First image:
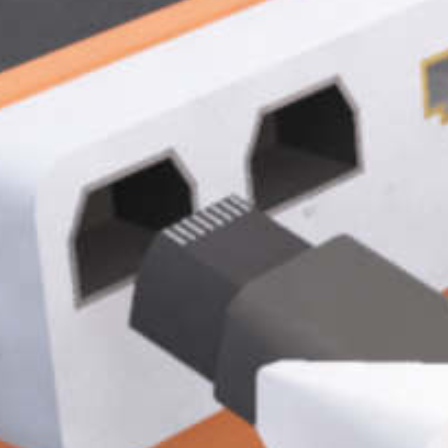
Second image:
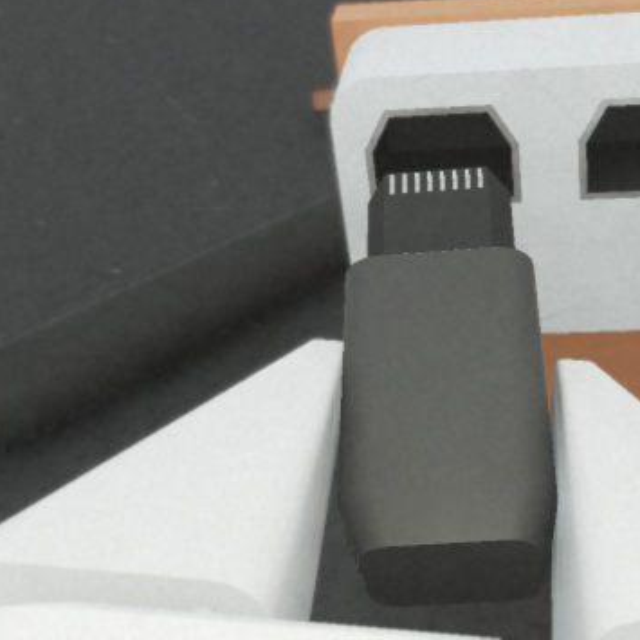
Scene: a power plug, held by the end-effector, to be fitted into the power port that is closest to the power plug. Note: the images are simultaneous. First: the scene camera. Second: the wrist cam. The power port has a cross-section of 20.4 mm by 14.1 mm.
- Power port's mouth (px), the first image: (134, 223)
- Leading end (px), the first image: (187, 254)
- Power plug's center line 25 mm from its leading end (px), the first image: (332, 349)
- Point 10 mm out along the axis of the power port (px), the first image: (187, 241)
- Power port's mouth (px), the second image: (442, 157)
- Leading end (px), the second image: (439, 202)
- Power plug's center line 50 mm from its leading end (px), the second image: (450, 535)
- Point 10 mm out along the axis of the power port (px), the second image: (438, 191)
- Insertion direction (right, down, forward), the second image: [0.07, -0.51, 0.86]
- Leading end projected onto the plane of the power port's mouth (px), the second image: (443, 169)
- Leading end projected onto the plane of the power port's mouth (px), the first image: (136, 236)
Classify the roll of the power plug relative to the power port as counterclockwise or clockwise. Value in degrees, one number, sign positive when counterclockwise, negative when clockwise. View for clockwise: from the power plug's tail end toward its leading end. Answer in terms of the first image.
0
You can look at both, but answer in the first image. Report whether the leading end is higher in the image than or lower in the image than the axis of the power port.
Lower
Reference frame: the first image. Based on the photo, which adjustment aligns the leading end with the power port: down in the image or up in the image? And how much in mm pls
Up, 1.6 mm
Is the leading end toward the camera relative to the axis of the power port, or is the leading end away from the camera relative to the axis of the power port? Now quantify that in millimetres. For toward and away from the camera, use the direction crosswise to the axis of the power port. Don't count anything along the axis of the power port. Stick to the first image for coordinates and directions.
Away, 1.1 mm
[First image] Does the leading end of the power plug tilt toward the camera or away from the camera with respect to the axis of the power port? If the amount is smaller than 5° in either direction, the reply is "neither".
Toward
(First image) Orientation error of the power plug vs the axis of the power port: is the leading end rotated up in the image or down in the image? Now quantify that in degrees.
Up, 13°
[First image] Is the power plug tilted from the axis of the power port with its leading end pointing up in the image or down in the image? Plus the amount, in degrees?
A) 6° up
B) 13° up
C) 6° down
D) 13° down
B
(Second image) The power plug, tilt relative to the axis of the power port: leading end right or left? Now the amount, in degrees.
Left, 6°
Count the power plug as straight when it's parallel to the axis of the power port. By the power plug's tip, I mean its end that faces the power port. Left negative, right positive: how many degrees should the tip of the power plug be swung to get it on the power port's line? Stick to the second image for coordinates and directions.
6°
